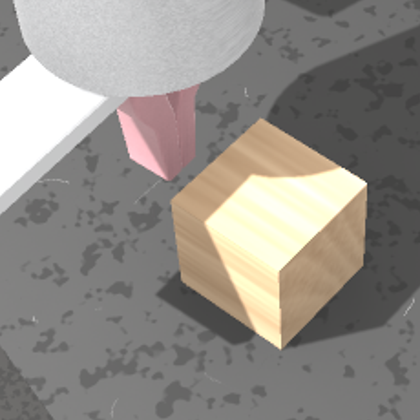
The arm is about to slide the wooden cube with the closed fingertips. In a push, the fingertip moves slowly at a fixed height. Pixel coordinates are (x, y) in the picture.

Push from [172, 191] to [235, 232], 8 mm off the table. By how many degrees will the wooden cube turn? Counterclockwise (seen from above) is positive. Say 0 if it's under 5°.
0
